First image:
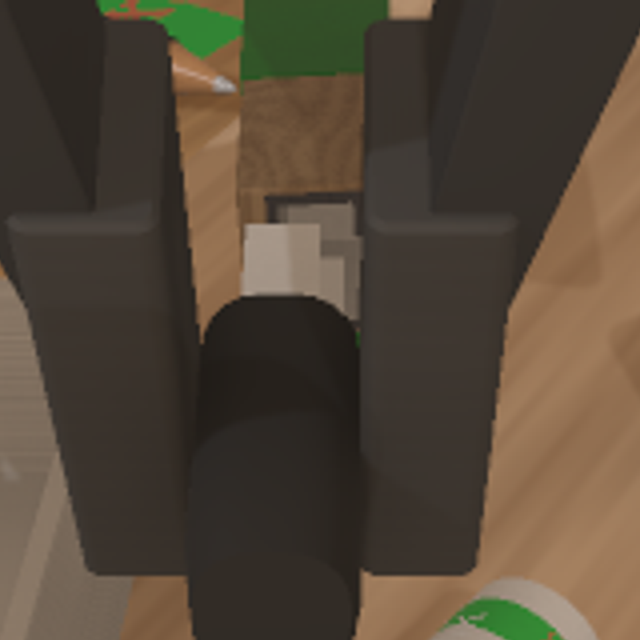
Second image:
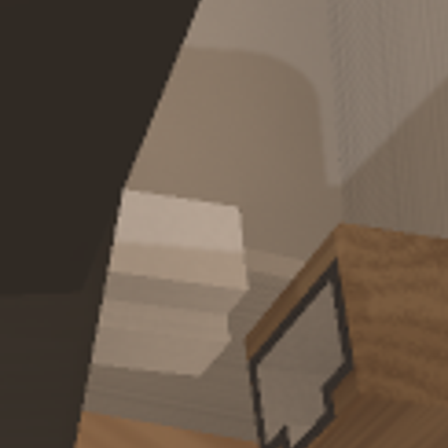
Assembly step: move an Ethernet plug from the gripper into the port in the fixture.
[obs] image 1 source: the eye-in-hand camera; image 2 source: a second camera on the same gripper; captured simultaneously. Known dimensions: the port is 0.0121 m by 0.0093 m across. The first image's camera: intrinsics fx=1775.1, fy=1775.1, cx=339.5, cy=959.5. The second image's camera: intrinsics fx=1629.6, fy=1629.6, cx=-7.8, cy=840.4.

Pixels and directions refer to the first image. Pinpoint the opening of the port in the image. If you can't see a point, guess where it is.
(319, 264)

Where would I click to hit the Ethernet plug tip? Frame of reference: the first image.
(284, 282)

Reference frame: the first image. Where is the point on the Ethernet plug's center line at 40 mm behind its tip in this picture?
(274, 561)

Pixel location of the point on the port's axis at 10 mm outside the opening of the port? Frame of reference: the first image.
(318, 321)

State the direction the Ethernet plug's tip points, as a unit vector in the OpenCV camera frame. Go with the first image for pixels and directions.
[0.00, -0.78, 0.63]

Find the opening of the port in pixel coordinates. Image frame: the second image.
(298, 365)

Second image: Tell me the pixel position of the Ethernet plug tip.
(210, 292)

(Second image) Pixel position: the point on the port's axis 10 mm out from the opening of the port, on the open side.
(181, 351)

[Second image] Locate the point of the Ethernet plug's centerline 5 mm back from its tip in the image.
(148, 284)

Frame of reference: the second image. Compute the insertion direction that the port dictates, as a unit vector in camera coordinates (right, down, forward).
[0.94, 0.01, 0.33]

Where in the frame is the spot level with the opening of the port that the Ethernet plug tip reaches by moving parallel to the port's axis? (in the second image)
(315, 306)

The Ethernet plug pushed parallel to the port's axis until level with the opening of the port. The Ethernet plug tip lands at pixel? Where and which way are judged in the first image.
(286, 231)

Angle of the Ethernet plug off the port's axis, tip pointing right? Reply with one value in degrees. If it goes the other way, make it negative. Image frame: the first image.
0

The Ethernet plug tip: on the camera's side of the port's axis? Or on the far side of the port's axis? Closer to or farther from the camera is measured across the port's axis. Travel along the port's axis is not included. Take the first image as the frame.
camera's side

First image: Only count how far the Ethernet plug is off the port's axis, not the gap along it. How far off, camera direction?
3.2 mm too close to the camera.

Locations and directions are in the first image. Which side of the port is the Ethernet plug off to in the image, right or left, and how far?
Left, 3.2 mm

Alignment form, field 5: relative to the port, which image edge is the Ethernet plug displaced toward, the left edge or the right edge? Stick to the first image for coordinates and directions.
Left edge
